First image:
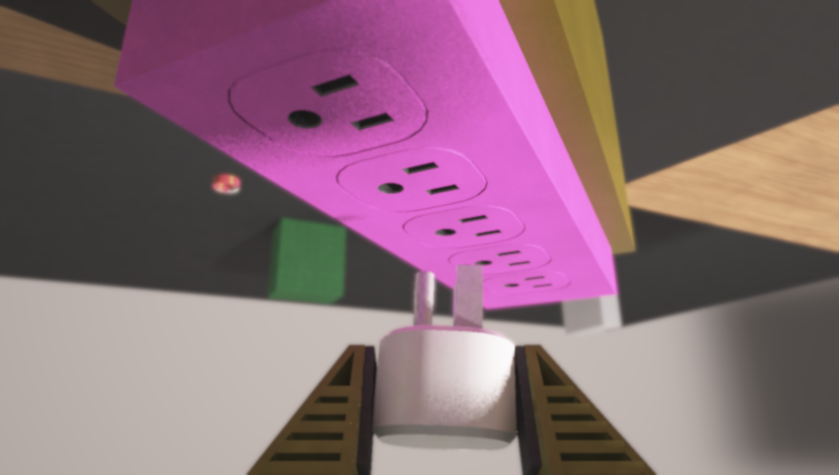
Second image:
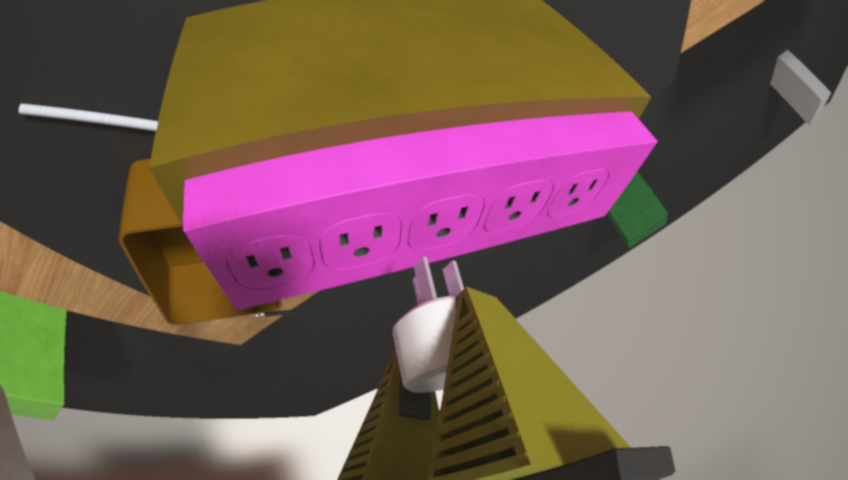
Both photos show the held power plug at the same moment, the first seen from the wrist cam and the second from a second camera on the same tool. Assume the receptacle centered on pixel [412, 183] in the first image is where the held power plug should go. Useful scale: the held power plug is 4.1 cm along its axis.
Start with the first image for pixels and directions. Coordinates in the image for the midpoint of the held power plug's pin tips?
[447, 274]

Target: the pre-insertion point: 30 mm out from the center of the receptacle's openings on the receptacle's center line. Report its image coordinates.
[413, 306]

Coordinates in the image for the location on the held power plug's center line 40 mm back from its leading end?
[443, 437]

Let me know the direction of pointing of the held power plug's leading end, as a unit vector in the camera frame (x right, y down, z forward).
[0.05, -0.89, 0.46]

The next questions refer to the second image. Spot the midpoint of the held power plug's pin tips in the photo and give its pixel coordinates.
[427, 270]

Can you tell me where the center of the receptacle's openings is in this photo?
[361, 243]

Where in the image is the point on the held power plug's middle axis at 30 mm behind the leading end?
[446, 347]

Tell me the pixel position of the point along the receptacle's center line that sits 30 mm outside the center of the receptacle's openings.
[385, 315]

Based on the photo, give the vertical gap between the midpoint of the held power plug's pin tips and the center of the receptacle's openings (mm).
17.5 mm

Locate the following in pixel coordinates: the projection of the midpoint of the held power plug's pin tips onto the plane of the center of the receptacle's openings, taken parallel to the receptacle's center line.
[411, 231]

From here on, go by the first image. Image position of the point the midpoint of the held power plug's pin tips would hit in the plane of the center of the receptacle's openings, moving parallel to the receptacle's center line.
[445, 212]

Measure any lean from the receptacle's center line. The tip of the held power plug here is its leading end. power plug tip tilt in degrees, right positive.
3

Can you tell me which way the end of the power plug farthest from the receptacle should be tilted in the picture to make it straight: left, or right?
Right

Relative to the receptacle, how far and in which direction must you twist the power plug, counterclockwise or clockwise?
Twist it 25° counterclockwise.

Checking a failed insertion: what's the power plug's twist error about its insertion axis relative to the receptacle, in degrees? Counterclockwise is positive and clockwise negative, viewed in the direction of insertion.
-25°

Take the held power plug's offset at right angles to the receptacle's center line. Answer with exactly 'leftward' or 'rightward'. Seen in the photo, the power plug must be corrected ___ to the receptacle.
leftward

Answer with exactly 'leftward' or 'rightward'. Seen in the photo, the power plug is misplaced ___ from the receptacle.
rightward

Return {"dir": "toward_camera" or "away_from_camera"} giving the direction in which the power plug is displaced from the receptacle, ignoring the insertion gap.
{"dir": "away_from_camera"}

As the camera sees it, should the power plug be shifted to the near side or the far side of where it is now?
the near side

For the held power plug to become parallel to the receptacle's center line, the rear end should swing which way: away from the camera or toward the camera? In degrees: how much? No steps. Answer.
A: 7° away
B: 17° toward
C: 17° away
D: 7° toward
A

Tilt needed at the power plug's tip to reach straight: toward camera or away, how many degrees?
Toward, 7°

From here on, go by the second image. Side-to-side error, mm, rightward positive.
19.3 mm
